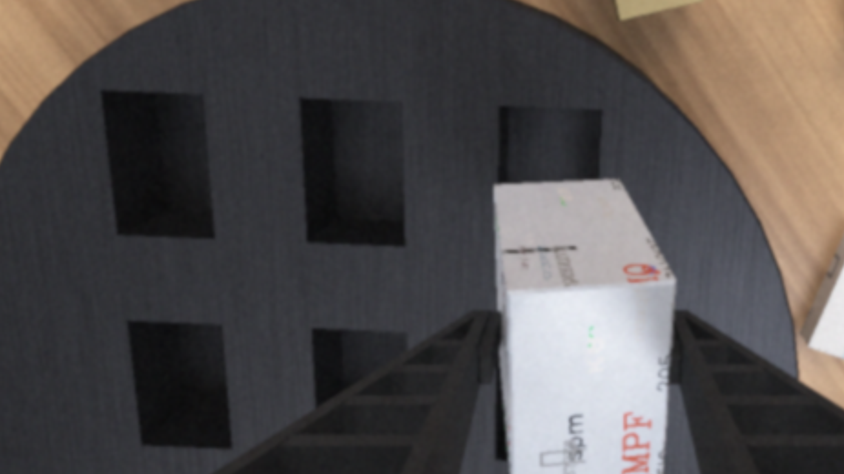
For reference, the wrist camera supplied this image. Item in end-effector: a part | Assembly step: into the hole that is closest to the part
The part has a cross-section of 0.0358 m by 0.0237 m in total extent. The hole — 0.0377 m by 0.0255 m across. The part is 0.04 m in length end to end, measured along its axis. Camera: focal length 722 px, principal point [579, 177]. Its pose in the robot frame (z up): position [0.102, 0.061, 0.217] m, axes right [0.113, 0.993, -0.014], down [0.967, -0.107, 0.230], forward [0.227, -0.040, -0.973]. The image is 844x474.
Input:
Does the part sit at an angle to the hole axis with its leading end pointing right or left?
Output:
left

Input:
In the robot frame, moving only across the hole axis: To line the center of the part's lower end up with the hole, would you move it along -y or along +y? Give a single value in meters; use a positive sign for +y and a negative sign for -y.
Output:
-0.003

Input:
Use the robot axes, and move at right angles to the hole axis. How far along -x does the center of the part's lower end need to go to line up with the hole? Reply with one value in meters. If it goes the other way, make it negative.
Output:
0.007

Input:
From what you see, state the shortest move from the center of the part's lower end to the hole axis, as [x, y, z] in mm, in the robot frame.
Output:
[-7.1, -3.2, 0.0]

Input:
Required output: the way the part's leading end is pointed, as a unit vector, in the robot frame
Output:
[-0.15, -0.15, -0.98]

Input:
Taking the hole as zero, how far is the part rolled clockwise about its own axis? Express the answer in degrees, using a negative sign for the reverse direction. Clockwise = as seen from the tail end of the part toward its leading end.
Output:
-2

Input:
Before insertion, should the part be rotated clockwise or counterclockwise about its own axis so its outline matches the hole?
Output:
clockwise

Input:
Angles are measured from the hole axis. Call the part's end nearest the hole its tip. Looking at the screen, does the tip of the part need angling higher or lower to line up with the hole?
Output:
Lower

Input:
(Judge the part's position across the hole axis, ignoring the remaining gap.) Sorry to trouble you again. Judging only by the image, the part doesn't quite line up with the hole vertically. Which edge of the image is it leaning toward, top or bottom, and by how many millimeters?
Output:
Bottom, 7 mm

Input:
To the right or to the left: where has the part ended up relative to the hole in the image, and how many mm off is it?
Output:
To the right, 4 mm

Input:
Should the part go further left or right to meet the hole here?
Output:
left

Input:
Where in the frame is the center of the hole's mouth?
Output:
[548, 181]

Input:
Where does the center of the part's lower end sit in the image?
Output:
[556, 265]

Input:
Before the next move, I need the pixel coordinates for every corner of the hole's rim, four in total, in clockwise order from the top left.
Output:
[498, 105], [602, 109], [595, 254], [497, 250]

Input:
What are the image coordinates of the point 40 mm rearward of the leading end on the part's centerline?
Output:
[590, 394]

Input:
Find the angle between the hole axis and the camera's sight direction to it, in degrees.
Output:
14°

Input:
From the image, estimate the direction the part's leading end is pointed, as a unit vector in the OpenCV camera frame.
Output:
[-0.15, -0.36, 0.92]

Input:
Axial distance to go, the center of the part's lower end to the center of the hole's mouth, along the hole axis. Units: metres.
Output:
Unclear from nearly end-on: roughly 0.030 to 0.050 m. A side view would help.

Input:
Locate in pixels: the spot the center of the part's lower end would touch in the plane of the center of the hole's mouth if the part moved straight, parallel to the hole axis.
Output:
[564, 207]

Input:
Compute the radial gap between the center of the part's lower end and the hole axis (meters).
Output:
0.008 m
